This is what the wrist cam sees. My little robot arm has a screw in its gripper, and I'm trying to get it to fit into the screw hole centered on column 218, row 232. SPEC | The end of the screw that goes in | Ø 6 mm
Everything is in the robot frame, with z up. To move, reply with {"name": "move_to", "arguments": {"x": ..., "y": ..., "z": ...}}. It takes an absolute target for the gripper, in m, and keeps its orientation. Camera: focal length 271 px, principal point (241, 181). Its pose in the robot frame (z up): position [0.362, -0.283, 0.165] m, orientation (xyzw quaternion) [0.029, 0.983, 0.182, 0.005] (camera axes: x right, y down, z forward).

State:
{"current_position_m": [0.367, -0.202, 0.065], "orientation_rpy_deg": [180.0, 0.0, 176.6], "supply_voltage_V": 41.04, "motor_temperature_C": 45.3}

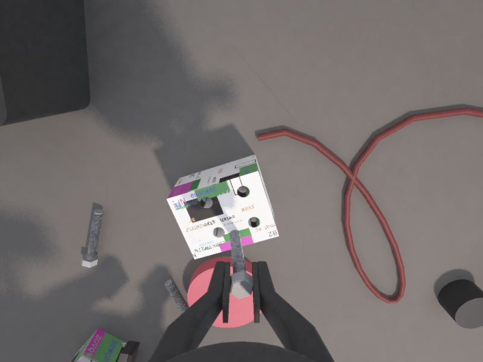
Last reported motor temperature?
45.3 C
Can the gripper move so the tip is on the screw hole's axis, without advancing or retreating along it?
{"name": "move_to", "arguments": {"x": 0.376, "y": -0.203, "z": 0.065}}
